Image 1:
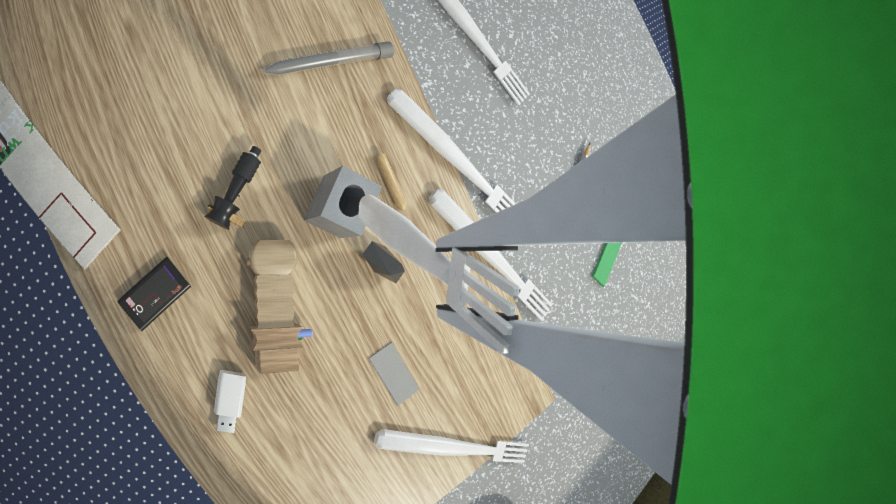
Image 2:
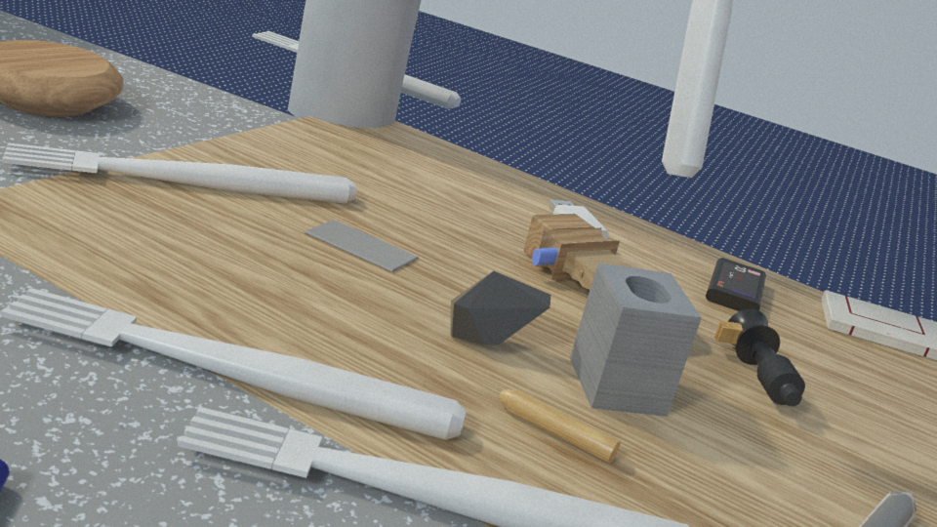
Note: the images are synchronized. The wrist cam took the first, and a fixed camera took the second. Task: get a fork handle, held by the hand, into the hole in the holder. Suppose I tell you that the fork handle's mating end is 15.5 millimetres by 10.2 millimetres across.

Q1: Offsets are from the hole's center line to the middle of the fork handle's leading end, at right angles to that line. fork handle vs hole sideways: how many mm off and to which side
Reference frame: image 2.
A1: 1.8 mm, left
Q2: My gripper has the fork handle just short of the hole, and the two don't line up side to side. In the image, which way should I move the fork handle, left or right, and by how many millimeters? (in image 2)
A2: Right, 1.8 mm
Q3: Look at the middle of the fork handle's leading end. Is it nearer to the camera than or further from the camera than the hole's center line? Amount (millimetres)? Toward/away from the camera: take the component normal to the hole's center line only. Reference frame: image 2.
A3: 10.6 mm further
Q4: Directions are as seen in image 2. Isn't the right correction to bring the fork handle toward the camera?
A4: Yes
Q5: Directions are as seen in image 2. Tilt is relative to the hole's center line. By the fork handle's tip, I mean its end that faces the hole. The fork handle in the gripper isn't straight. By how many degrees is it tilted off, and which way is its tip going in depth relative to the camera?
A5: 16°, tip toward the camera
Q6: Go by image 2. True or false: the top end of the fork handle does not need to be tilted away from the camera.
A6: True
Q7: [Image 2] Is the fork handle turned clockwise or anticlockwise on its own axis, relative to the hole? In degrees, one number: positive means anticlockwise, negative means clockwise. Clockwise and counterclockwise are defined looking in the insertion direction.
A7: +24
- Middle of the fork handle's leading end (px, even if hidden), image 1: (366, 207)
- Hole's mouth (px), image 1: (352, 200)
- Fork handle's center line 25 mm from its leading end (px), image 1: (378, 217)
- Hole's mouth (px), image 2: (648, 289)
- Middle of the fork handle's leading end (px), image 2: (679, 175)
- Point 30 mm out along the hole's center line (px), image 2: (672, 213)
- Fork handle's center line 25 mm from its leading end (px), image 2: (692, 105)
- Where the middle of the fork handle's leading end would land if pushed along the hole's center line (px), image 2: (646, 277)
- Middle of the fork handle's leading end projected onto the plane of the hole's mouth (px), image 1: (341, 213)
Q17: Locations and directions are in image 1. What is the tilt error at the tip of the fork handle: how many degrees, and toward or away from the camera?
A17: 12° away from the camera
